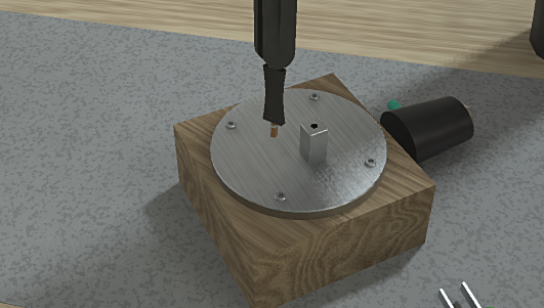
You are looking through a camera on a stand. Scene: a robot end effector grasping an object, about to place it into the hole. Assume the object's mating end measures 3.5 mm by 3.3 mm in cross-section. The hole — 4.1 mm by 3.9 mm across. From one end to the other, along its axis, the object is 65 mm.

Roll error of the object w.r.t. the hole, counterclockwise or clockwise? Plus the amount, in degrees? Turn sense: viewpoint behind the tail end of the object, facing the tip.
Unclear from this view: somewhere between 16° clockwise and 35° counterclockwise. A closer look or another angle would help.
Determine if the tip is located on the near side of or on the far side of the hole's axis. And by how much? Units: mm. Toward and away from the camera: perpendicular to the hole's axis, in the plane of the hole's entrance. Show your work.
Tip at (273, 135), hole at (314, 126)
Gap along the axis ≈ 1.9 mm
Pushed straight in, it lands at (273, 138)
Its miss has a component of 13.7 px to the near side
Scale that way ≈ 1.36 px/mm
Offset = 13.7 / 1.36 = 10.1 mm
Answer: 10.1 mm to the near side
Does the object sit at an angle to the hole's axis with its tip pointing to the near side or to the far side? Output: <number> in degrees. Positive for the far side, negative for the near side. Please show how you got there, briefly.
If it were straight, the object would be seen about 47° from end-on
It's seen about 56° from end-on
Its tail end leans 56 - 47 = 9° to the far side, so its tip points to the near side
Answer: -9
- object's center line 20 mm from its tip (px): (274, 101)
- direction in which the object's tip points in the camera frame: [0.00, 0.87, 0.49]
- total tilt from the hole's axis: 10°
